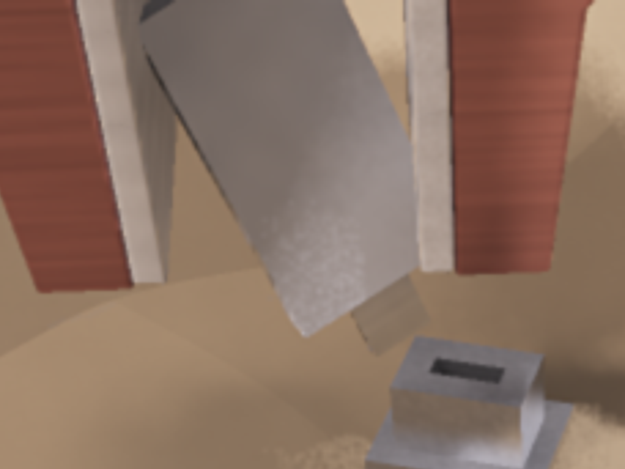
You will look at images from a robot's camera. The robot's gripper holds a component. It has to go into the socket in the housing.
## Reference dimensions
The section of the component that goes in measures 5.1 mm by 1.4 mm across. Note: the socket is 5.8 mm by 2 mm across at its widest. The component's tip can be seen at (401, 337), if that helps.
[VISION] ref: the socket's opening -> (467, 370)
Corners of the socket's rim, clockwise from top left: (436, 357), (506, 368), (499, 384), (428, 373)
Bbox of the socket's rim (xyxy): [428, 357, 506, 384]
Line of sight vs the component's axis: 69°
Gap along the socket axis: 2.7 mm
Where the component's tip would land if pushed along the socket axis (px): (404, 368)
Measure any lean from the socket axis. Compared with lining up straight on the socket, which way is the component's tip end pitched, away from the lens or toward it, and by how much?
Toward the lens, 10°
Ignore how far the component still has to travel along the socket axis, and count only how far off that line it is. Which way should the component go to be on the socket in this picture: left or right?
right
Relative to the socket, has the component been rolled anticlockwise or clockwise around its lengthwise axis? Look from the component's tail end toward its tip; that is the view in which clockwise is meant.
Anticlockwise
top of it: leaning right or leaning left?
left
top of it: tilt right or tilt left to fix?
right
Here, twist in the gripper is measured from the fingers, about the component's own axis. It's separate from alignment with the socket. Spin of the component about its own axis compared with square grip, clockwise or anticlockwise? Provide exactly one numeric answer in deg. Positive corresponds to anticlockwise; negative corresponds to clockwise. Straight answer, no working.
17
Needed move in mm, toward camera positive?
0.8 mm
